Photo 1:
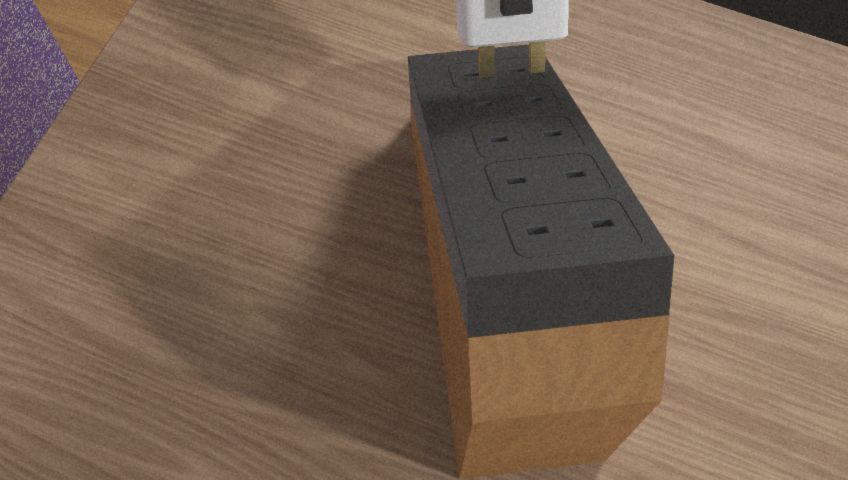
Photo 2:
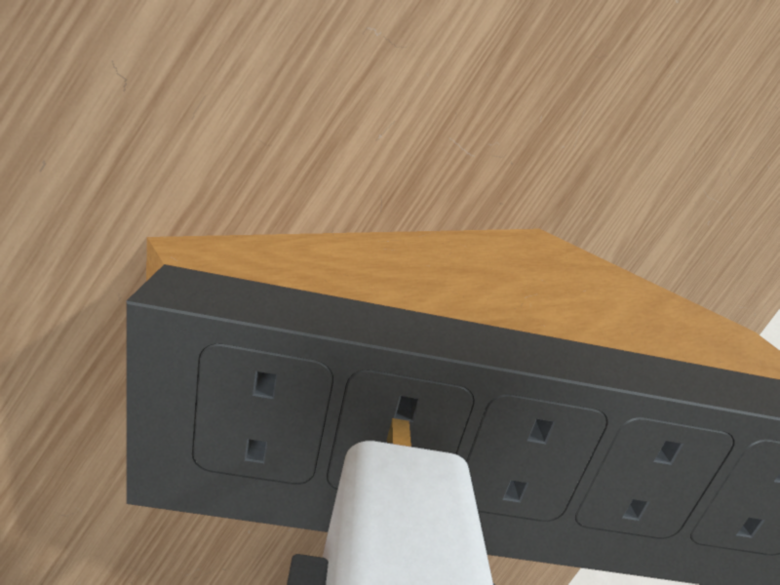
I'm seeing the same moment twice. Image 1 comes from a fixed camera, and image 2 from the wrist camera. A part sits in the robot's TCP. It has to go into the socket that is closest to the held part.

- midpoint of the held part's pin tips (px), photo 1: (511, 74)
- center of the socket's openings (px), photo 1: (508, 101)
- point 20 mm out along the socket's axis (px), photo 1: (508, 57)
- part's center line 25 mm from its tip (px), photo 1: (511, 17)
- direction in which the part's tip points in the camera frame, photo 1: [0.06, 0.86, 0.51]
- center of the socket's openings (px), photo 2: (397, 441)
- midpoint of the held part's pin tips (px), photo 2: (388, 463)
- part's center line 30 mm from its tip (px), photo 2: (390, 575)
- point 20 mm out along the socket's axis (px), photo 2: (399, 500)
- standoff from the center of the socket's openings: 11 mm
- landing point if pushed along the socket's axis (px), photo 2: (387, 433)
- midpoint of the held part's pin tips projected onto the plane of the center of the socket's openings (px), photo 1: (512, 98)

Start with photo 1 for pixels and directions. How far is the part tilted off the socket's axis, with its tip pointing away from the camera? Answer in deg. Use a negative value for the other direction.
0.1

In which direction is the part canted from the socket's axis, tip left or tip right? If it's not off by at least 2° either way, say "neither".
neither

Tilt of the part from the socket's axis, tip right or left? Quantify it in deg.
left, 0.4°

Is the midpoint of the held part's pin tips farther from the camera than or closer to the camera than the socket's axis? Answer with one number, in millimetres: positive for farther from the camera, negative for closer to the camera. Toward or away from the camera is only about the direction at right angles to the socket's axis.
4

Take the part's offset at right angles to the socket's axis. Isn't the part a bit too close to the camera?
No

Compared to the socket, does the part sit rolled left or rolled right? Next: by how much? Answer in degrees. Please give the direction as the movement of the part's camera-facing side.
0.0°

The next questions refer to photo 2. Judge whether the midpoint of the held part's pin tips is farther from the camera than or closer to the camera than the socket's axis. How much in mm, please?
closer, 3 mm

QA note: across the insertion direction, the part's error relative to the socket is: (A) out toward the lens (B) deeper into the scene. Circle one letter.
A
